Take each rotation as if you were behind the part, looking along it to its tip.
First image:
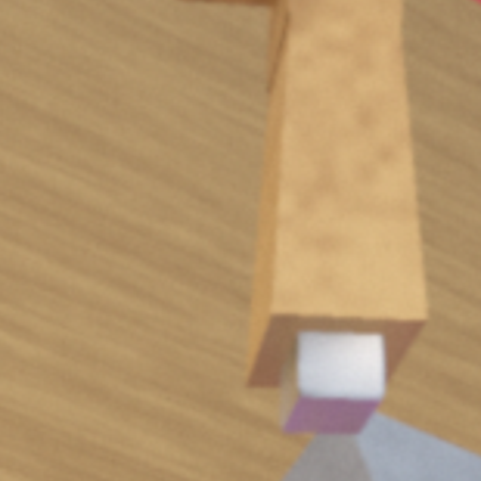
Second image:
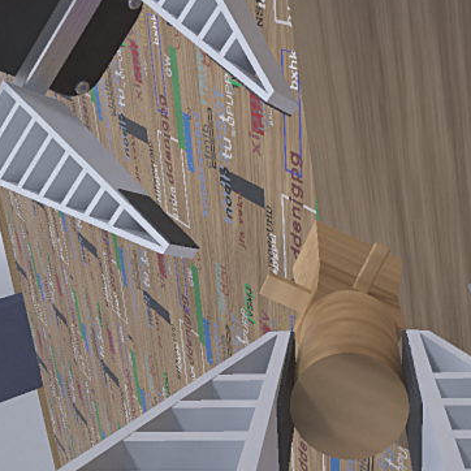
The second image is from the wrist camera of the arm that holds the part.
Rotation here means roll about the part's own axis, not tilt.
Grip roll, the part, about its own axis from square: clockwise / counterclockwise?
clockwise
